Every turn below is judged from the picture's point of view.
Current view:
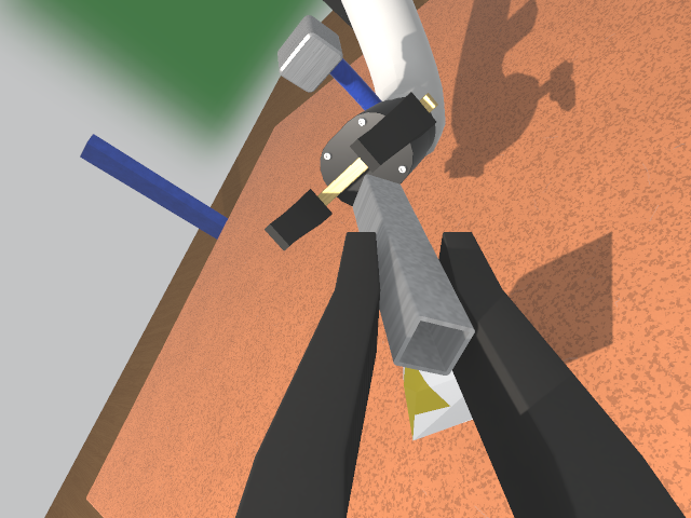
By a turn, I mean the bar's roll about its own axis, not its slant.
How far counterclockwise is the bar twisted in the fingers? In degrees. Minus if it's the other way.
-20
